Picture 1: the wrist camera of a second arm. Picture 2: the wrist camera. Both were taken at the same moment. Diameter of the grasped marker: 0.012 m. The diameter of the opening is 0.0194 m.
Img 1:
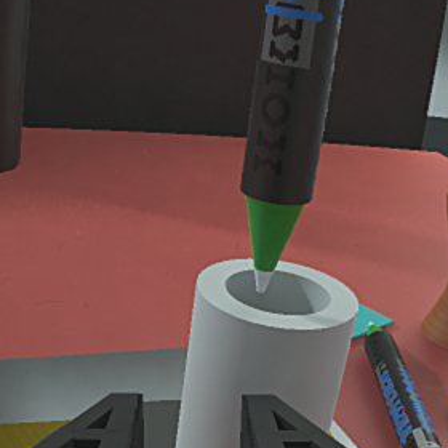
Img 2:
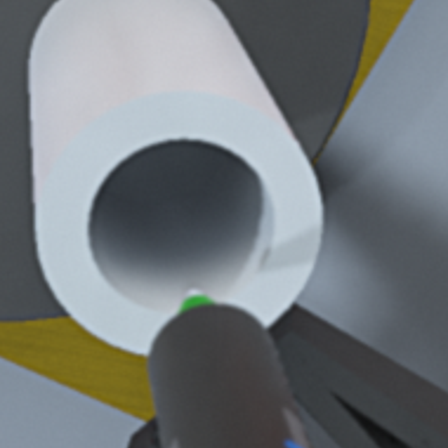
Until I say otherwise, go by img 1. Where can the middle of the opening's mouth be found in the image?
(278, 290)
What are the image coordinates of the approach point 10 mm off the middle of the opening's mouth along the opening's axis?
(286, 239)
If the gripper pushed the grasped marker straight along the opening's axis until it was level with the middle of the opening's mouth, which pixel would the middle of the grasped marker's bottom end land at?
(258, 302)
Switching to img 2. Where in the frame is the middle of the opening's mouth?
(182, 227)
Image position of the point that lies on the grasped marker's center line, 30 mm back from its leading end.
(227, 415)
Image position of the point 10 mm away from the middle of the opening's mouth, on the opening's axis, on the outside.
(192, 259)
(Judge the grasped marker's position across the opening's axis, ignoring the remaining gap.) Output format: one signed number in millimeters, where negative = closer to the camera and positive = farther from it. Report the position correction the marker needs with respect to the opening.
-6.8
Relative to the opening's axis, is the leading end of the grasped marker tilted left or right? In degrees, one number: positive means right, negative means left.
0
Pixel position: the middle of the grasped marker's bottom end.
(193, 295)
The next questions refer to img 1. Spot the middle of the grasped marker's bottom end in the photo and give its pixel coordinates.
(260, 291)
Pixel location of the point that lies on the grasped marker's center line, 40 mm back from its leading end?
(296, 58)
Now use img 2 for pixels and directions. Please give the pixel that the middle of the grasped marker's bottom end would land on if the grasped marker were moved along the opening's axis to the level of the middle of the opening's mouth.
(191, 288)
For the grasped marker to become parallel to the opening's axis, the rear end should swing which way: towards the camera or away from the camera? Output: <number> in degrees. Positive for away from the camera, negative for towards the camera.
0
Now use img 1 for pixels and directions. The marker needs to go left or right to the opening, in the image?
Right
